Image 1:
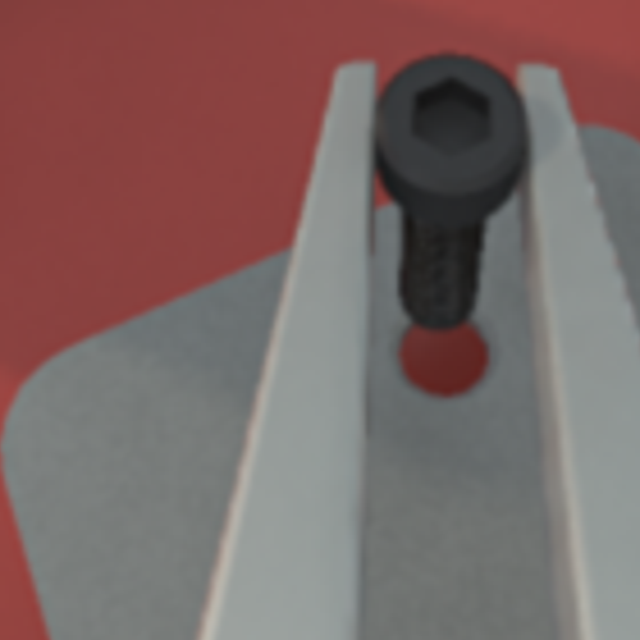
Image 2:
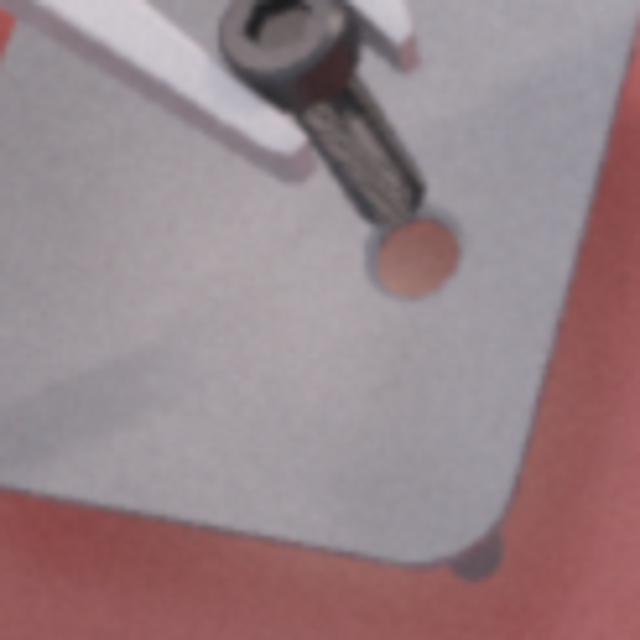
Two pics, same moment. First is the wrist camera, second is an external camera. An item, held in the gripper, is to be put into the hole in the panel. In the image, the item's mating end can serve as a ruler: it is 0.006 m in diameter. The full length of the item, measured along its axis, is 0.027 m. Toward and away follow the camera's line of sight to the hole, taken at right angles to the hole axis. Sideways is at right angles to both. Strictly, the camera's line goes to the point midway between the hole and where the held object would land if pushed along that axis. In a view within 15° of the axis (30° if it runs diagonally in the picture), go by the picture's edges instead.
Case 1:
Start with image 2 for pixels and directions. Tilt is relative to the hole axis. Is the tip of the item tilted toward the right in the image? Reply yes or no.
yes
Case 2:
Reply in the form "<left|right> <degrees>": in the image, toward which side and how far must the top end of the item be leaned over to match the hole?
right 2.8
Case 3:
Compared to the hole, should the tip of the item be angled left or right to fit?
Left.
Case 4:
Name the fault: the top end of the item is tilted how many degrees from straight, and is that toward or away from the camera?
6.6 degrees away from the camera
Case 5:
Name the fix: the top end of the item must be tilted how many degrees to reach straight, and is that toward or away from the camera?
6.6 degrees toward the camera
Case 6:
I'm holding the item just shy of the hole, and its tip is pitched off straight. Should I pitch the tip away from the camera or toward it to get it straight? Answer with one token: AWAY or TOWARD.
AWAY
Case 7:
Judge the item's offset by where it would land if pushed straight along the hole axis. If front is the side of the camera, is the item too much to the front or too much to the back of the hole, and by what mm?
Too much to the back, 0.9 mm.
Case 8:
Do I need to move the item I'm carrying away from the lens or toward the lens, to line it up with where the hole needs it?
I need to move it toward the lens.
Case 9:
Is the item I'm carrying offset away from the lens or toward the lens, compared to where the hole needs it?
It's offset away from the lens.
